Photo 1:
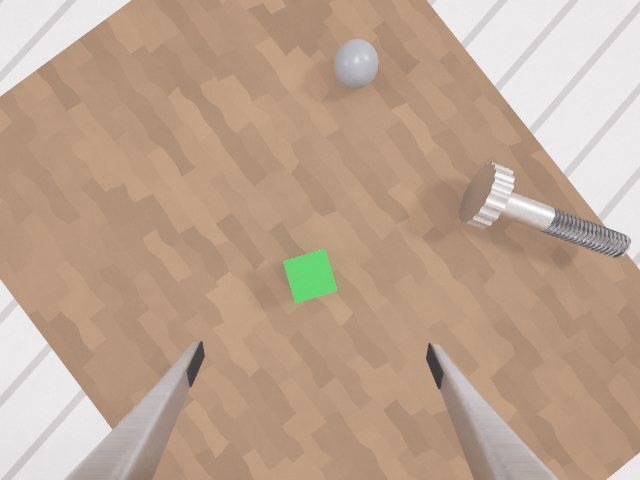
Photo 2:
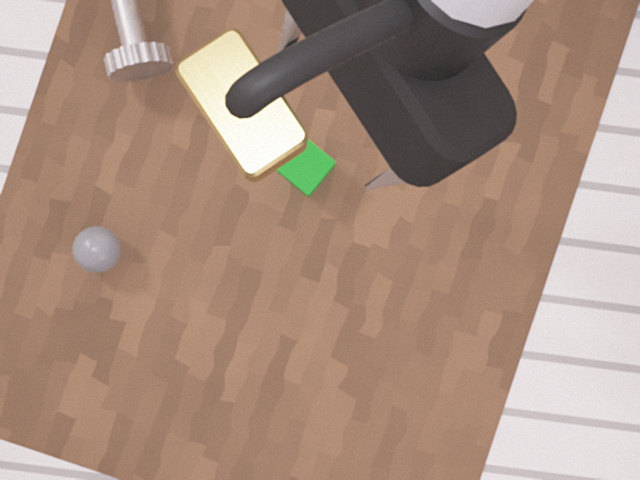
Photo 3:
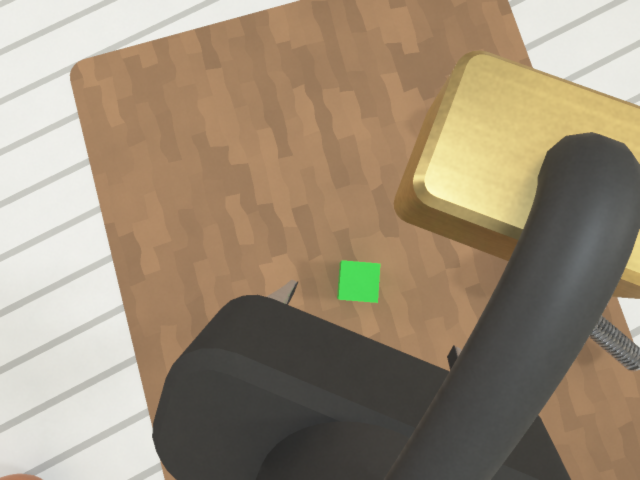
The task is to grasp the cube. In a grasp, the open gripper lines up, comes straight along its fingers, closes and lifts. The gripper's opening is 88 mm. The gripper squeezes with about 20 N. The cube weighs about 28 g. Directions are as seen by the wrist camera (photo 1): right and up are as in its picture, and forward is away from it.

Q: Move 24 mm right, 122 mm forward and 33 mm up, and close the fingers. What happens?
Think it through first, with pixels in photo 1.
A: Open fingertips: (291, 253) and (407, 254)
Their height above the table: 18 mm
Way in: a finger hits the cube at (289, 266).
Answer: A finger hits the cube on the way in.
